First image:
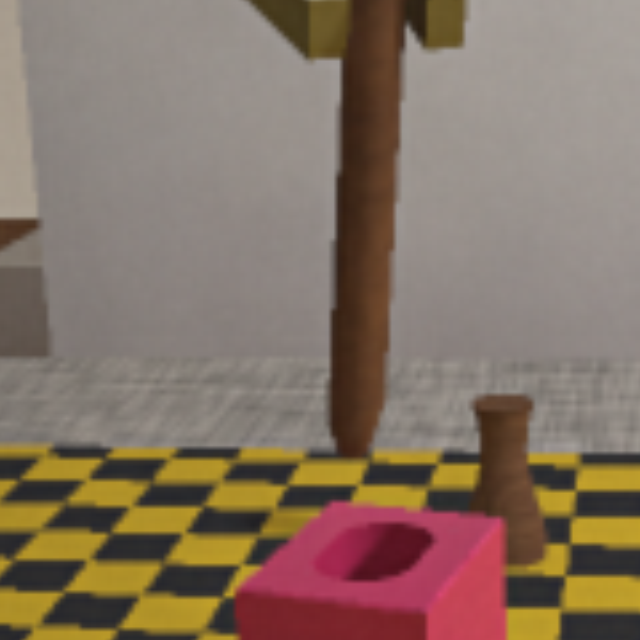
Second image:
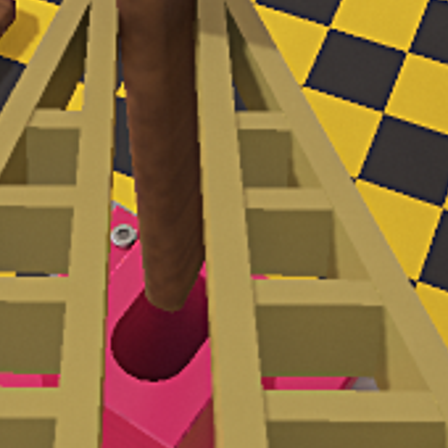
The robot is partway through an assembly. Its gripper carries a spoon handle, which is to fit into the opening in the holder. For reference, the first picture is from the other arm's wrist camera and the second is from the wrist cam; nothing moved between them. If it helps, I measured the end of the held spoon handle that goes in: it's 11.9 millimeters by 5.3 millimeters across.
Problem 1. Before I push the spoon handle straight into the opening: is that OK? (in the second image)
No. Tilt the spoon handle's upper end 3° right and 6° towards the camera, pivoting on its lower end. Twist it 11° clockwise, as seen from its upper end. Then slide it straight in.
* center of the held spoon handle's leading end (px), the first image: (355, 446)
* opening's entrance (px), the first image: (374, 550)
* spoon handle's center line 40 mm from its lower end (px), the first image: (371, 93)
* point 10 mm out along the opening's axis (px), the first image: (371, 468)
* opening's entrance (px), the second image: (166, 324)
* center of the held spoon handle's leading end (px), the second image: (178, 289)
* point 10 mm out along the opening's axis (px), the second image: (167, 288)
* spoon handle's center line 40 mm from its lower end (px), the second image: (162, 74)
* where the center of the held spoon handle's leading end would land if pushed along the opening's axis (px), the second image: (177, 333)
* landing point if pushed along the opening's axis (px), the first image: (359, 547)
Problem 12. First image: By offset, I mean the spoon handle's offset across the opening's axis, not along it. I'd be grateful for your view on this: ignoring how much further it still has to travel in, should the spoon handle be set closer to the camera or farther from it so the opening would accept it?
closer
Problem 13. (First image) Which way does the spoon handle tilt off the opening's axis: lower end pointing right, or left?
left
